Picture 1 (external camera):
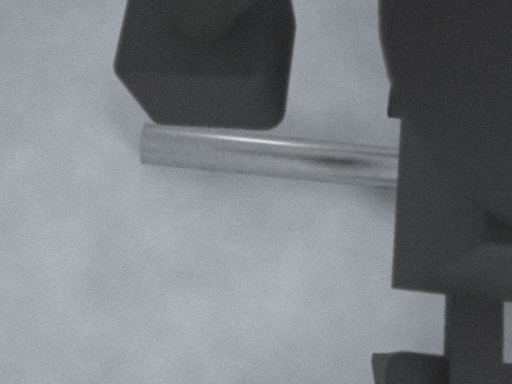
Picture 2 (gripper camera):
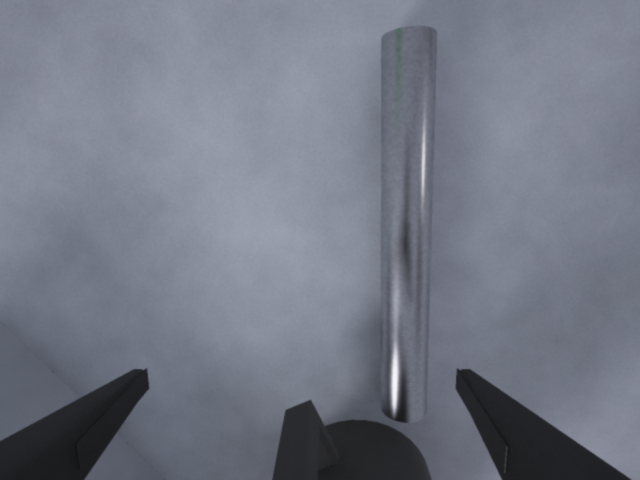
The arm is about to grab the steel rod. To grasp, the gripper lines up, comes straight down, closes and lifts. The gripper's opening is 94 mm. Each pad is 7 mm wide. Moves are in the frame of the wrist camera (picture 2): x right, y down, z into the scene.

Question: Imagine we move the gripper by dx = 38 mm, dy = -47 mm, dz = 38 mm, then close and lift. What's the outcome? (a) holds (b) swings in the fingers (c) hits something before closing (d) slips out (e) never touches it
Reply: a

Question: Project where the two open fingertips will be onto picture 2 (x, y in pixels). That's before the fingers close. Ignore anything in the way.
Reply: (282, 230) and (514, 227)
